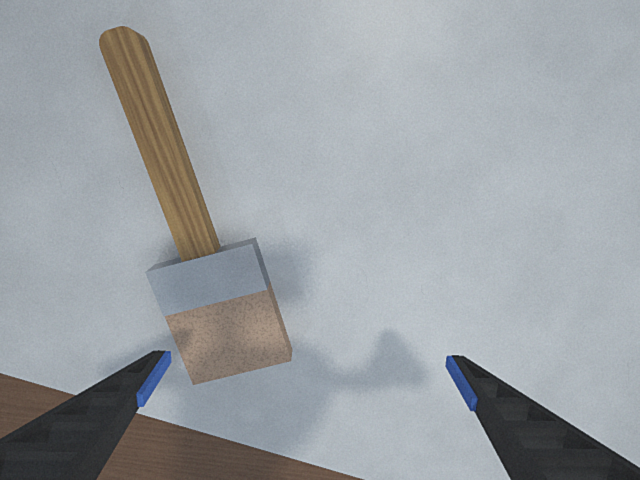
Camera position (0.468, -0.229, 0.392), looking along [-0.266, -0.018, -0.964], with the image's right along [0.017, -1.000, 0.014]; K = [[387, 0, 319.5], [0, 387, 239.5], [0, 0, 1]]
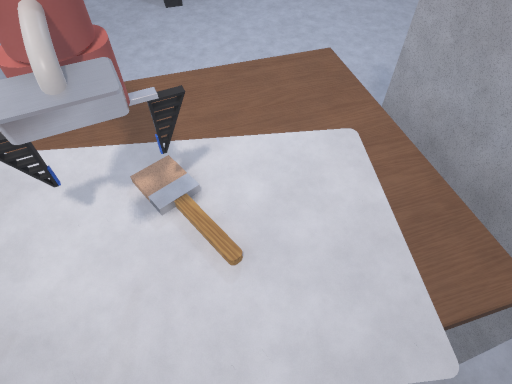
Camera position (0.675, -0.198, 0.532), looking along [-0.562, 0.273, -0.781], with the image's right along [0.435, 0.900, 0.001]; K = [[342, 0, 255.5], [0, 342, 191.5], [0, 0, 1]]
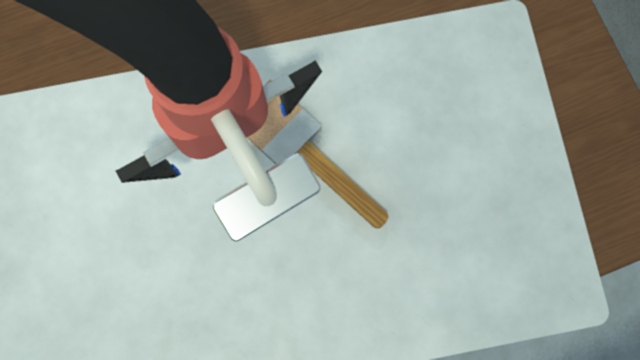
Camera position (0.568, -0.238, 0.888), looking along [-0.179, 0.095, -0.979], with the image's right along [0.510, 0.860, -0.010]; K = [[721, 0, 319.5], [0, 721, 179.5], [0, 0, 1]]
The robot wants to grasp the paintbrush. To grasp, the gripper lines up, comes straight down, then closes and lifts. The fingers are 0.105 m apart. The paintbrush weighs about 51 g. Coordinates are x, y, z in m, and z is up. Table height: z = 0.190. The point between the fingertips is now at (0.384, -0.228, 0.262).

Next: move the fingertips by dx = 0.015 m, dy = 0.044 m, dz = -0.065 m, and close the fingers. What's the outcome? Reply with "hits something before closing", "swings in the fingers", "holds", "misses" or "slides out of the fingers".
holds

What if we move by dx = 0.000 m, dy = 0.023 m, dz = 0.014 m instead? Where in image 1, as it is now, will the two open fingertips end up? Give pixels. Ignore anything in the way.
(90, 377) and (392, 381)

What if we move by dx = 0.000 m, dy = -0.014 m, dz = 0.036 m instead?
(175, 425) and (530, 429)

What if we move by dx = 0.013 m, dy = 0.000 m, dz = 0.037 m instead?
(121, 388) and (491, 394)

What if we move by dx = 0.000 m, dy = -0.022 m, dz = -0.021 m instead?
(238, 329) and (478, 334)
